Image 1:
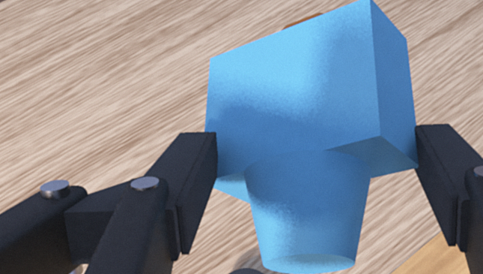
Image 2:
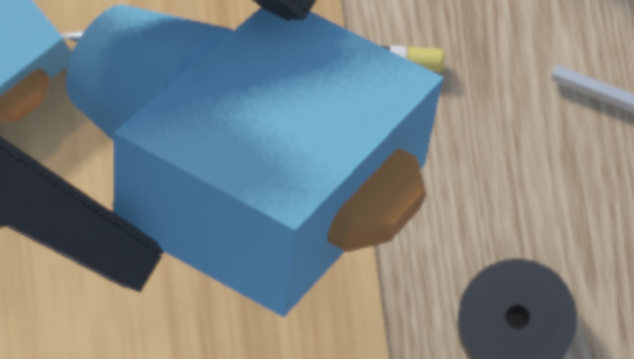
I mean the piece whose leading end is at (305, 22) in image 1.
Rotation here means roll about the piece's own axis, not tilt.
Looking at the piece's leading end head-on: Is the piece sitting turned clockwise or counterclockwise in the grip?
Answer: clockwise
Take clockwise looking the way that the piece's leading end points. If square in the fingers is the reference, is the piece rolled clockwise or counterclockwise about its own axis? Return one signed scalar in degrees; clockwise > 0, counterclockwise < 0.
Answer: -31
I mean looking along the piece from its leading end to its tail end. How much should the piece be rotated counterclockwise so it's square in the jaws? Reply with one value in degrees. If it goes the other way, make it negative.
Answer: 31
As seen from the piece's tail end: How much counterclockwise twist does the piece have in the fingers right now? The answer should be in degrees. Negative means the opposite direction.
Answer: 31
